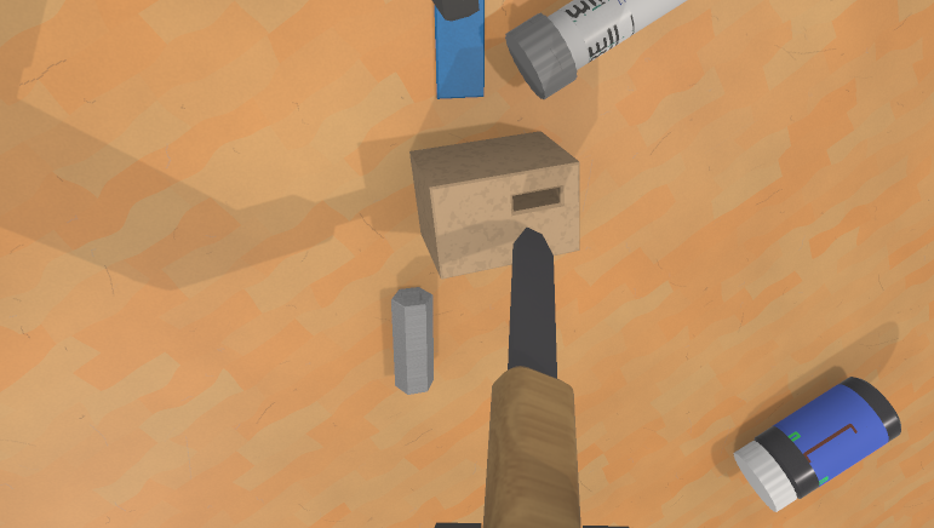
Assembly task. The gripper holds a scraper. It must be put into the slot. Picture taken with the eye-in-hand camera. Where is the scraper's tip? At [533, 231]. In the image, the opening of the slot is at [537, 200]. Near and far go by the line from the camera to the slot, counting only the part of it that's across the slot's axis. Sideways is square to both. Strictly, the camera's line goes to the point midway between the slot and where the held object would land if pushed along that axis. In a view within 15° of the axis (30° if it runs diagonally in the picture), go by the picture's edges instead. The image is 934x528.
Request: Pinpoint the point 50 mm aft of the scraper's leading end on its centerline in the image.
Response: [532, 368]
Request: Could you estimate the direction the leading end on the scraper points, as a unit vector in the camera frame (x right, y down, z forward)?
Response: [0.03, -0.67, 0.74]
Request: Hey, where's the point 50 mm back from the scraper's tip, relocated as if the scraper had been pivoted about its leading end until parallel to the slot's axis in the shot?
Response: [607, 321]
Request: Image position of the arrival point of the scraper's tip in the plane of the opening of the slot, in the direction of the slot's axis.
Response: [528, 225]
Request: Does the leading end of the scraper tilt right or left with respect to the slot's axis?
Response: Right
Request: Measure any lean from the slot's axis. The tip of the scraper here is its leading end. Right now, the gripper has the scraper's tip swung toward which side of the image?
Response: Right
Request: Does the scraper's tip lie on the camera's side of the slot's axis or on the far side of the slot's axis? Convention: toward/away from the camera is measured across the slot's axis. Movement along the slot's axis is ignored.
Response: Far side
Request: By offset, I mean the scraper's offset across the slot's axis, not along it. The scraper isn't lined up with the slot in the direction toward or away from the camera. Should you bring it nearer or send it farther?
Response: Nearer
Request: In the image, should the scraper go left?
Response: No
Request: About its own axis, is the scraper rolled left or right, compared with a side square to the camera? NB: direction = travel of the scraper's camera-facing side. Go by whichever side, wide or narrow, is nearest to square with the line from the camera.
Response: Right
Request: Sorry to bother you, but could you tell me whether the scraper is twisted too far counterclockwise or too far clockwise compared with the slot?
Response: Clockwise
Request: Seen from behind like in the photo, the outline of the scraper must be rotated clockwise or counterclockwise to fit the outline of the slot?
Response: counterclockwise
